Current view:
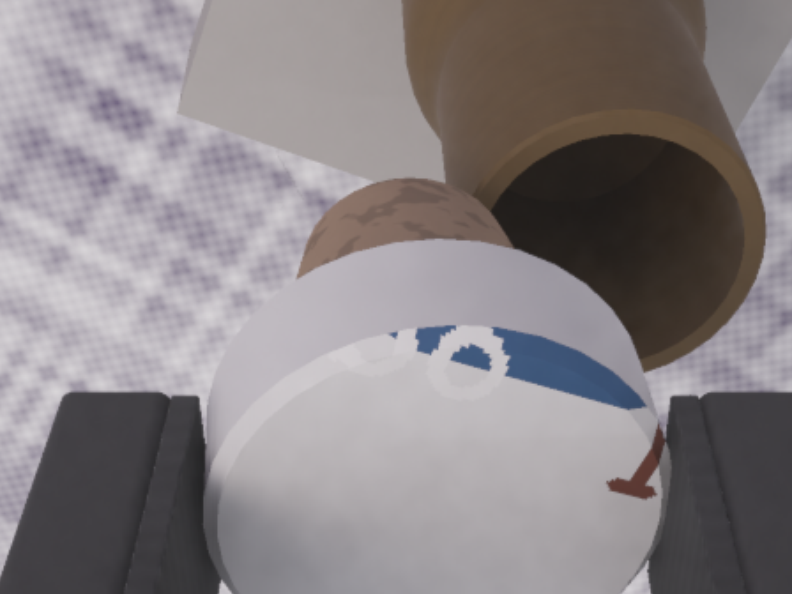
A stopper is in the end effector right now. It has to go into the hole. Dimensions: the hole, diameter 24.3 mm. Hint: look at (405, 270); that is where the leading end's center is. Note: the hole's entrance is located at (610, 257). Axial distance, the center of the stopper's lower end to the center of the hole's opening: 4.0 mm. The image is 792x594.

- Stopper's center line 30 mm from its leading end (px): (438, 504)
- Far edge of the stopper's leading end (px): (423, 351)
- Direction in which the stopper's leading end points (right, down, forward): [-0.09, -0.68, 0.73]
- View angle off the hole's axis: 33°

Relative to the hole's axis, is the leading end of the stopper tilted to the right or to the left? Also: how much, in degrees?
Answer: Left, 3°

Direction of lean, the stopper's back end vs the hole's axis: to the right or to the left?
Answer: Right

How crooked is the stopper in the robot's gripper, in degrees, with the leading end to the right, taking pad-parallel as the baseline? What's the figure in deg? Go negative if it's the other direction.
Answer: -5

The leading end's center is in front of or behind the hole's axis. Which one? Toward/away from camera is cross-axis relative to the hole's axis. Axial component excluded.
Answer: In front

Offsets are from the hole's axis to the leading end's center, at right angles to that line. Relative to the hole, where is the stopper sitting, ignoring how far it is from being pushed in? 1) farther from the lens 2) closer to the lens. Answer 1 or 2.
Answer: 2

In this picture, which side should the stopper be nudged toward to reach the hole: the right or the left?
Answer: It should be nudged toward the right.

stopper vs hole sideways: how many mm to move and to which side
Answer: 18.1 mm, right

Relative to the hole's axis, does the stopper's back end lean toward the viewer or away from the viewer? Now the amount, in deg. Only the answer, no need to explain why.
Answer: Away, 2°
